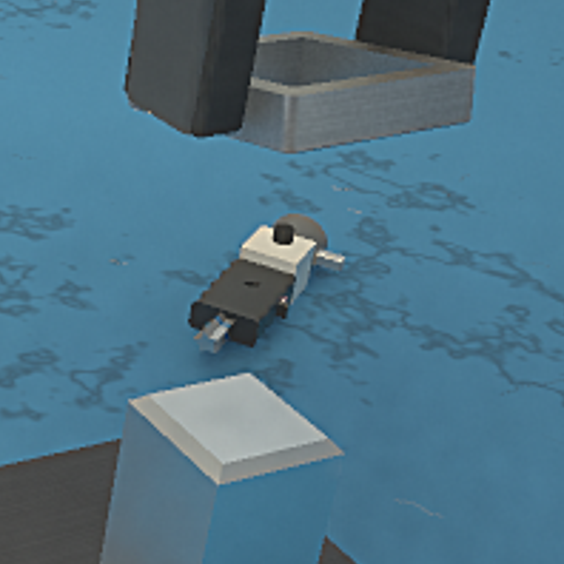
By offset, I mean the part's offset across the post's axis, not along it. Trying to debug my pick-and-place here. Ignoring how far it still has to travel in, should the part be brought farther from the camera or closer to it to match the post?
Farther
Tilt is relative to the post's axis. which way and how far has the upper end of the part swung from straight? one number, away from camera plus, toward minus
+9°
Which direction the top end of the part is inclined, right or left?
It is inclined to the left.
